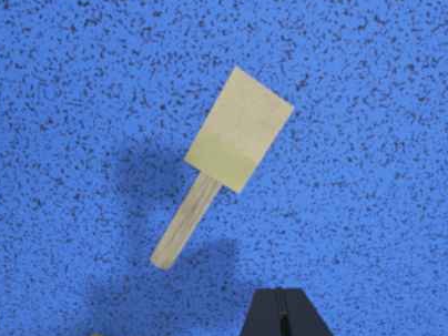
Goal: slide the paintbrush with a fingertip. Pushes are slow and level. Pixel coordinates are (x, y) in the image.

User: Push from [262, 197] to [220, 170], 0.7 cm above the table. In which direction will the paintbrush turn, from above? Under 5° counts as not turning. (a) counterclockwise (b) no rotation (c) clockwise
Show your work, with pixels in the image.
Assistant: In the image, it goes mostly left.
The center of mass is at [216, 168].
The push's line passes through the center of mass.
Pushing left, through the center of mass, slides it with almost no turn.
Answer: b
